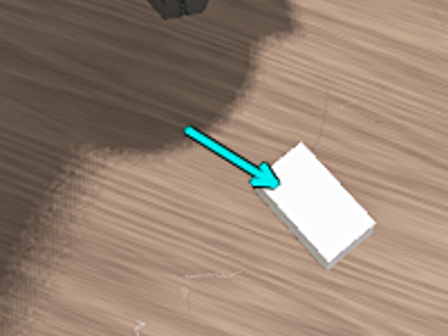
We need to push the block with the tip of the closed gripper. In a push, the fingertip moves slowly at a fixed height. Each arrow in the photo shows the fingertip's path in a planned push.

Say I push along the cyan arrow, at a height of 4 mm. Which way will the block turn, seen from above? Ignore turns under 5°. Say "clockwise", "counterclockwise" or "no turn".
no turn
